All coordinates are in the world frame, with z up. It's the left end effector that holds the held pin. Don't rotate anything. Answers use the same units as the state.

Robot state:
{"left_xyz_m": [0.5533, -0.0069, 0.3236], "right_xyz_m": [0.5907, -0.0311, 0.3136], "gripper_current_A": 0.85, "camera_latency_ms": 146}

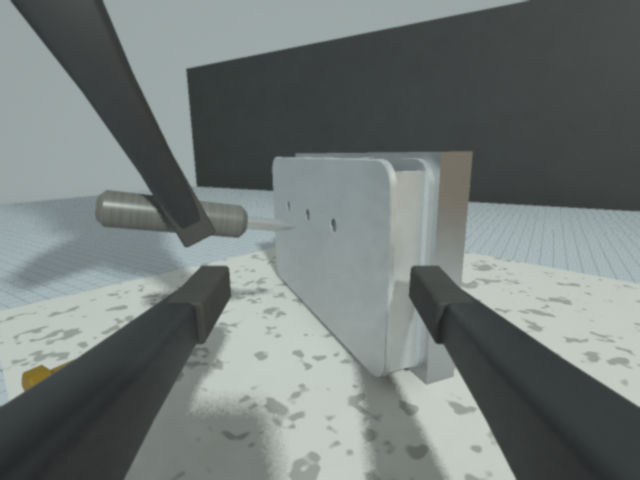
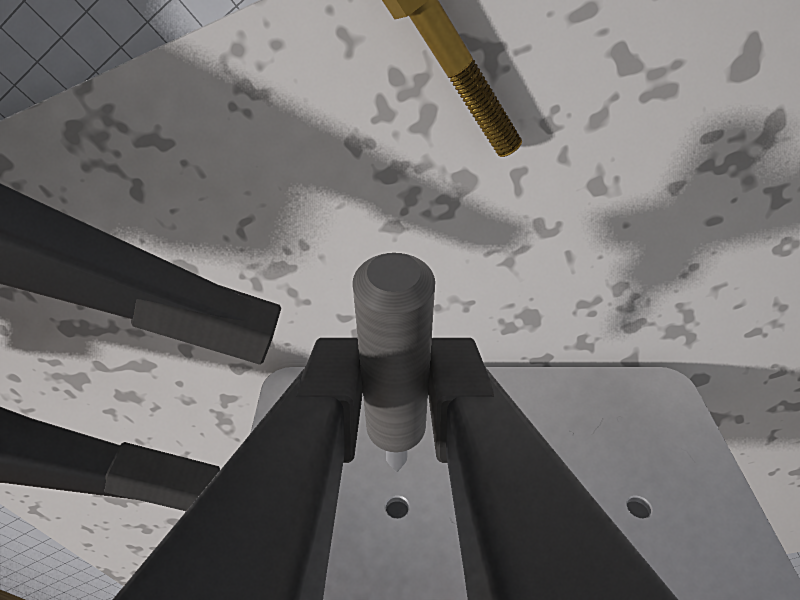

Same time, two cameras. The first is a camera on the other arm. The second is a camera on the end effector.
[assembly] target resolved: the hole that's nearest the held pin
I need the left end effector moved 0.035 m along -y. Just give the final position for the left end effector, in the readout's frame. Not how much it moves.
[0.5533, -0.0419, 0.3236]
